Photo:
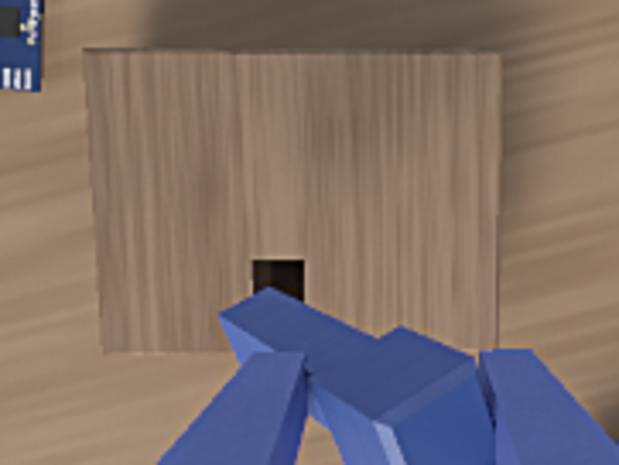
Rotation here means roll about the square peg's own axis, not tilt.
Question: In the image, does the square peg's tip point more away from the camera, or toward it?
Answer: away
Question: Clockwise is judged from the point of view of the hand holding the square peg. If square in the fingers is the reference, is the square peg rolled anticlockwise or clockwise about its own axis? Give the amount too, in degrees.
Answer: anticlockwise, 21 deg
